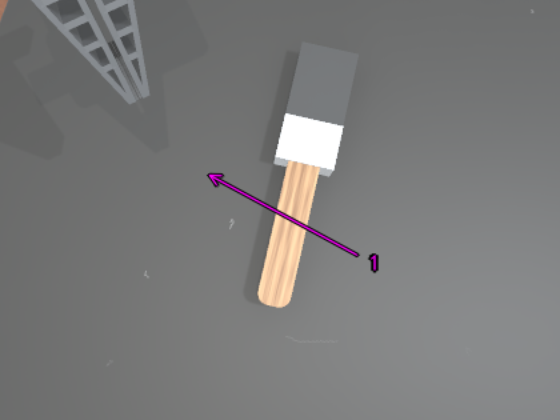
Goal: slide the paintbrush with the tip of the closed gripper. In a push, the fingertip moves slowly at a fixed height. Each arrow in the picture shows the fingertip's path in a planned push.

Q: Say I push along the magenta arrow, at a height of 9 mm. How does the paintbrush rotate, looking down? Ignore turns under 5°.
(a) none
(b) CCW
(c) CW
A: c

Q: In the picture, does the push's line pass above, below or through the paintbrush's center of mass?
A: Below it

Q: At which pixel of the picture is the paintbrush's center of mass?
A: (304, 161)

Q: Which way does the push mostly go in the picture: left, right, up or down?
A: left

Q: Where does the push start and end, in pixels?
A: From (357, 255) to (209, 175)
